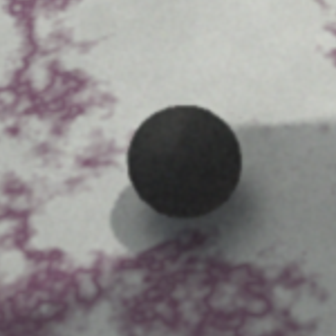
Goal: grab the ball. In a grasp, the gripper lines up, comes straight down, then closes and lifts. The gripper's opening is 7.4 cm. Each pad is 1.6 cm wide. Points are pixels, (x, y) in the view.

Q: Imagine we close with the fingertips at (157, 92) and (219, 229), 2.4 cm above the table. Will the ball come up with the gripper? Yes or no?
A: Yes
